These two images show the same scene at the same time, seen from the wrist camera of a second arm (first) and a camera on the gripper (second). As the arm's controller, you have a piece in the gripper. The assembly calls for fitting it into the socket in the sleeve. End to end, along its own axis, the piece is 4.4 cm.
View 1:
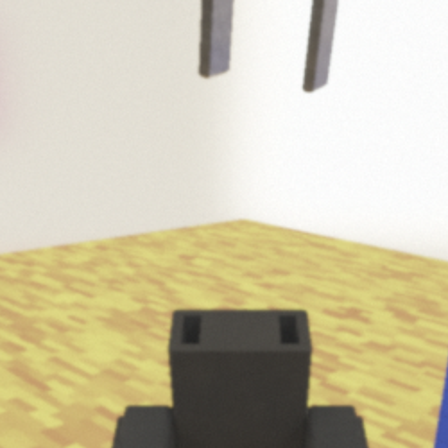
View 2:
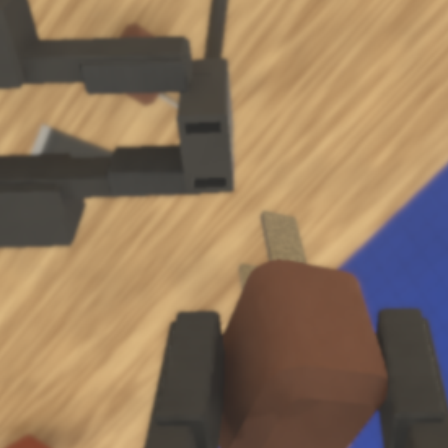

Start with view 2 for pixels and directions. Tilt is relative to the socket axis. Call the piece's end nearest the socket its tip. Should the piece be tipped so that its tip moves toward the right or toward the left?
Its tip should move toward the right.
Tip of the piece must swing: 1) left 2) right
2
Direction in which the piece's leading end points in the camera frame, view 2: [-0.16, -0.75, 0.64]
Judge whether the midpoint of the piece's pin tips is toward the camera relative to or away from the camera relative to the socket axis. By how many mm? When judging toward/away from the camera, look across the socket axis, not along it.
Away, 1.9 mm
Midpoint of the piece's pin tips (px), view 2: (265, 242)
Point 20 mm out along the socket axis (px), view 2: (203, 210)
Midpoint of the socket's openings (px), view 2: (206, 156)
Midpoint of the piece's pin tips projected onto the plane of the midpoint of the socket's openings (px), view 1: (259, 287)
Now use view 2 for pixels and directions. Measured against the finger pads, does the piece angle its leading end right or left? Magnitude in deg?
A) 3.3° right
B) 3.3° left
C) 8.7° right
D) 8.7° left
D
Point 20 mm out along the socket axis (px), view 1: (240, 176)
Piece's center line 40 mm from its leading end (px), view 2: (301, 424)
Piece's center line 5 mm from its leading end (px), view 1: (267, 35)
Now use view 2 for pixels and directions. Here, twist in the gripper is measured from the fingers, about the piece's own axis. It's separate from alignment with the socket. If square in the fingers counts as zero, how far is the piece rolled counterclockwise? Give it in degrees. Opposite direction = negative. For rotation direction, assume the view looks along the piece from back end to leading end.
-22.3
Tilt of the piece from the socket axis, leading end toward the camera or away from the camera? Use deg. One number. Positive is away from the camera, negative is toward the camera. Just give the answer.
-4.0
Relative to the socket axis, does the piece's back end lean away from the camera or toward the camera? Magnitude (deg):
Away, 4.0°
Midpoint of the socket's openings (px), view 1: (240, 329)
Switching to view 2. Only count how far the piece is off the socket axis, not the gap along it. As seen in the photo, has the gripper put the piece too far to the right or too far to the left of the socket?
It has put it too far to the right.
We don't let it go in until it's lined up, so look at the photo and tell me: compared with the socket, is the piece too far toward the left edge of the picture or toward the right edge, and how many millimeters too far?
Toward the right edge, 11.5 mm
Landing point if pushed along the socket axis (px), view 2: (261, 165)
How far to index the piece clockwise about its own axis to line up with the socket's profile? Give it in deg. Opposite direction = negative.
-21.7
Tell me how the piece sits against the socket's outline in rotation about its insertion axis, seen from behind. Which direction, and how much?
Clockwise, 21.7 degrees
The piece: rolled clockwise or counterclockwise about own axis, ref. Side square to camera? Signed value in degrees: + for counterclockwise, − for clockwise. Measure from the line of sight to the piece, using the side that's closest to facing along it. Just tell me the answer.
-28.0
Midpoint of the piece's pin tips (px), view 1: (263, 83)
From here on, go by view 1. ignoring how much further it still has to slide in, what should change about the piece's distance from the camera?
make it closer
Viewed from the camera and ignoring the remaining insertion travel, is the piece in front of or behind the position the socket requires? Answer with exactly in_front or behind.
behind
